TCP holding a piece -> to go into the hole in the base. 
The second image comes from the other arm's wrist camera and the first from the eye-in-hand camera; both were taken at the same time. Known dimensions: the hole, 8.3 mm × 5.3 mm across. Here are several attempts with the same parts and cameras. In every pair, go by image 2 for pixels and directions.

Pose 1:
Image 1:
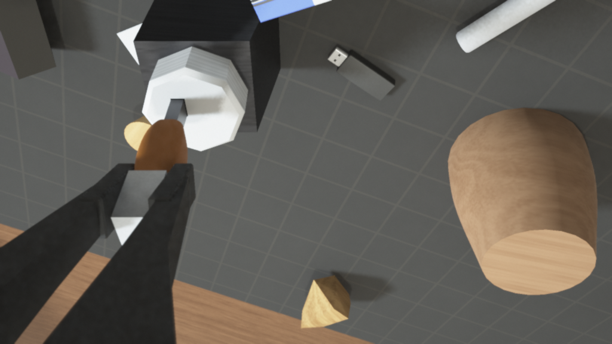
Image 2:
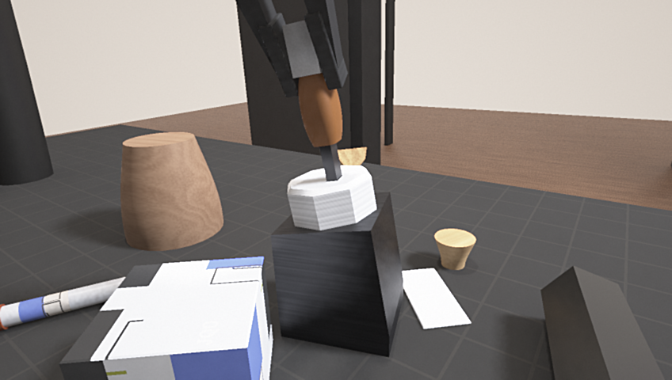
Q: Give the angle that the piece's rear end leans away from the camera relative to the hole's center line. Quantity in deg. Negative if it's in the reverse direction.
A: 0
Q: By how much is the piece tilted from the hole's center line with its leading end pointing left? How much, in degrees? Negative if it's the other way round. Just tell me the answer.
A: 0
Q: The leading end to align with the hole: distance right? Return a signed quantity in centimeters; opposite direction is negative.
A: 0.00
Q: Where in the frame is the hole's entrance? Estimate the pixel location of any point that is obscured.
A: (334, 178)
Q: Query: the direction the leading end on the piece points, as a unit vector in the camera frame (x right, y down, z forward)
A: [0.18, 0.94, 0.29]

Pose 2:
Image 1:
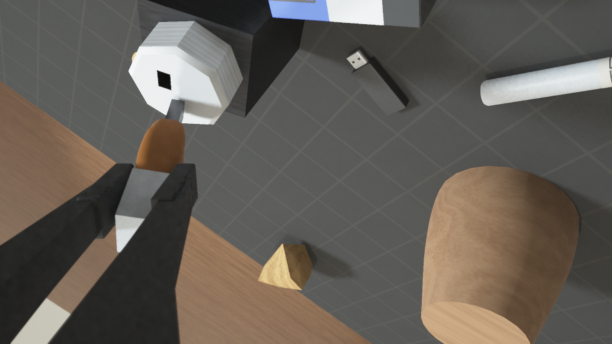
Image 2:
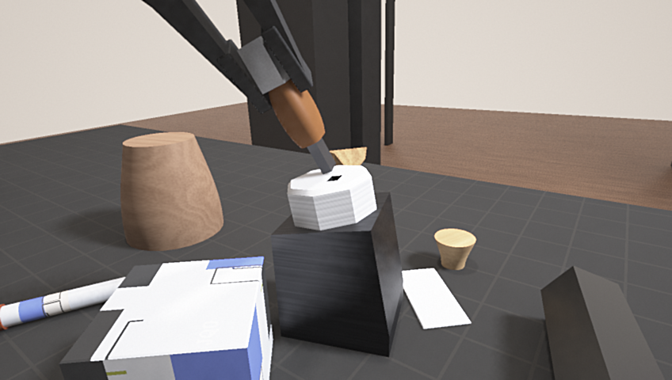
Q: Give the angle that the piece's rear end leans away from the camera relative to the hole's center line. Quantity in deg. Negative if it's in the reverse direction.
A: -6
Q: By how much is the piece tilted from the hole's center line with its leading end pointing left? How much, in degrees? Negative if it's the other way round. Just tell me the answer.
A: -17
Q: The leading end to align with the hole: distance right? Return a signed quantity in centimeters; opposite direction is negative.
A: 0.14
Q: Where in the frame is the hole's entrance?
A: (334, 178)
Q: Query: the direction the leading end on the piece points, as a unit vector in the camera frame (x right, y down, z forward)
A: [0.46, 0.81, 0.37]

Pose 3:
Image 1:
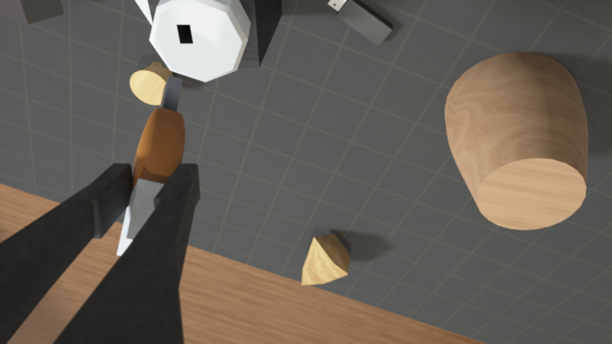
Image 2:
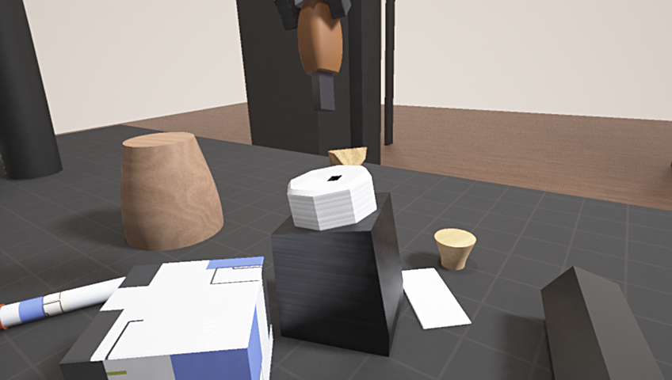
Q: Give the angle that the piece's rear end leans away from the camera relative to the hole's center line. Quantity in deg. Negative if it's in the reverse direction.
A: 17
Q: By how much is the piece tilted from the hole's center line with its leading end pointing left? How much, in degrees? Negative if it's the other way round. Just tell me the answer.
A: 8
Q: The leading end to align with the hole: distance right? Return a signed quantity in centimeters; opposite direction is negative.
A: -0.12
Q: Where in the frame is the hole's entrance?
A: (334, 178)
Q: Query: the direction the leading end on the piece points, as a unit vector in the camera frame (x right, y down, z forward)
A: [0.06, 1.00, 0.00]

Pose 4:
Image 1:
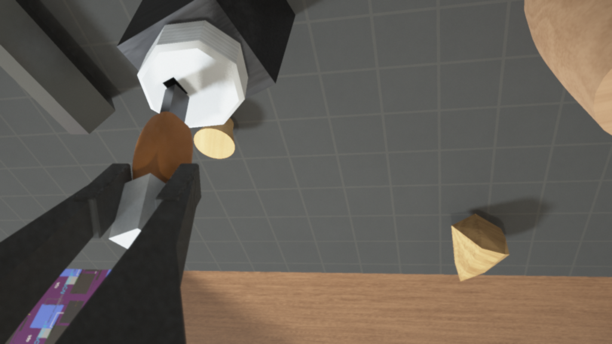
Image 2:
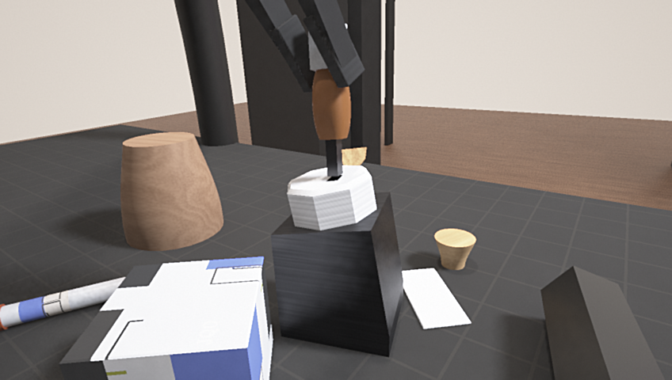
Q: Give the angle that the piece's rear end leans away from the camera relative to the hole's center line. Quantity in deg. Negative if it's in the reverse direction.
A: 7
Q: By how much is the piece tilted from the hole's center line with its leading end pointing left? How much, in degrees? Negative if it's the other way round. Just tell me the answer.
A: 8
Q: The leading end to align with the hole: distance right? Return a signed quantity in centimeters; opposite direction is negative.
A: -0.05
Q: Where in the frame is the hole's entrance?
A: (334, 178)
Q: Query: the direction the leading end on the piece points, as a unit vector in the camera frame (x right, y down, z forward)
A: [0.05, 0.98, 0.18]

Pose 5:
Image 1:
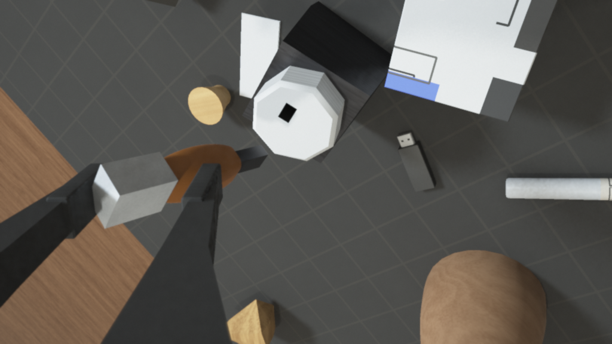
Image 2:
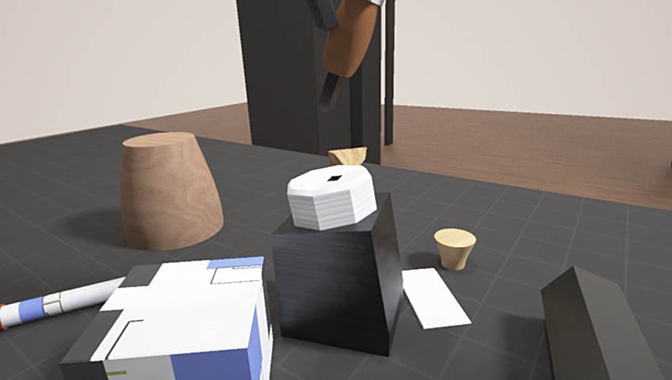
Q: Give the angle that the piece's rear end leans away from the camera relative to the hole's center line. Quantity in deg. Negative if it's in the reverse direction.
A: -12
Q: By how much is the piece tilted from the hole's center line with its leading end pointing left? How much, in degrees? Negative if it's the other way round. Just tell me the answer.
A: 29
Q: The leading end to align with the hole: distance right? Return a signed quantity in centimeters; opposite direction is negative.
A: -0.16
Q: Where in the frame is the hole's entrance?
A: (334, 178)
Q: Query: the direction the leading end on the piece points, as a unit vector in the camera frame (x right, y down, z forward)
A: [-0.33, 0.84, 0.43]

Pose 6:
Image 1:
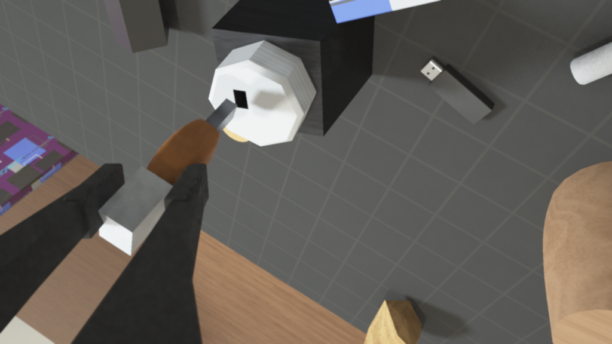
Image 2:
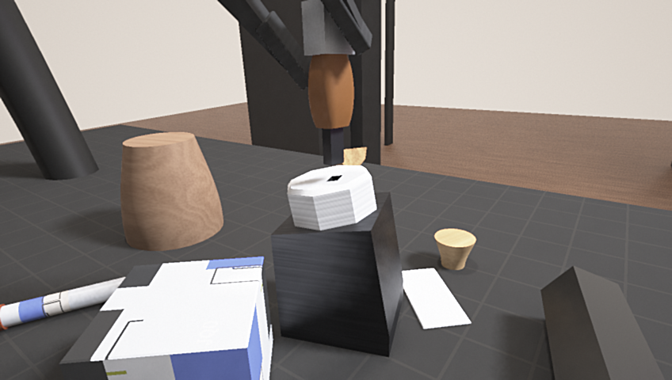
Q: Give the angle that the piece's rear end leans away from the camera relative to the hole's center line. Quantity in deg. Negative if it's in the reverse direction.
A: 1
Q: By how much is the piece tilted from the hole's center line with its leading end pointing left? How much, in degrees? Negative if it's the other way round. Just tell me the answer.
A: 9
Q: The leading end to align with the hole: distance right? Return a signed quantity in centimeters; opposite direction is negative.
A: -0.09
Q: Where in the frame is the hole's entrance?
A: (334, 178)
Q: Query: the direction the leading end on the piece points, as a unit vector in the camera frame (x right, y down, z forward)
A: [0.04, 0.96, 0.28]
